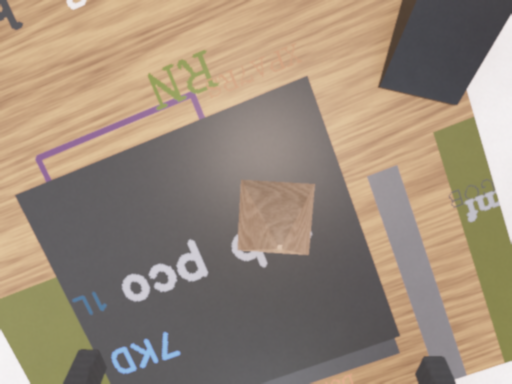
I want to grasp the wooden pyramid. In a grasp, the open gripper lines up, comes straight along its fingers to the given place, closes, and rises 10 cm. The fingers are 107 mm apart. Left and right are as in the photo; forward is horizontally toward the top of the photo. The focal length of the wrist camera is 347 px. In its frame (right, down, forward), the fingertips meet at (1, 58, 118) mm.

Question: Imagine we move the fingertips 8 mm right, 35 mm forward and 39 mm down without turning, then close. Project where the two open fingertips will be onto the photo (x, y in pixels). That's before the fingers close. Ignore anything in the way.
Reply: (155, 229) and (401, 232)

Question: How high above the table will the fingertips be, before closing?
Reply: 21 mm

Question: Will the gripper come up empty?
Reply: No

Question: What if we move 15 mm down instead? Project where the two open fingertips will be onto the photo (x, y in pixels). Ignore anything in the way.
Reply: (121, 333) and (400, 338)

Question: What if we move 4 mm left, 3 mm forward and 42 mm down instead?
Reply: (135, 295) and (368, 299)

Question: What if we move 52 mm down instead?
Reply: (151, 291) and (370, 294)
